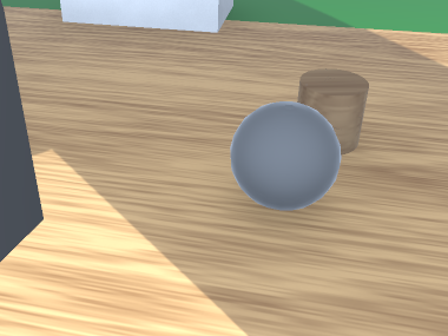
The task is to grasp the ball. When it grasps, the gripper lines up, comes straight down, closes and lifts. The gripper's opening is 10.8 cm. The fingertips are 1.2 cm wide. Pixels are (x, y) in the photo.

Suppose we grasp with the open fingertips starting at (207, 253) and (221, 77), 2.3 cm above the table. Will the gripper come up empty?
Yes.
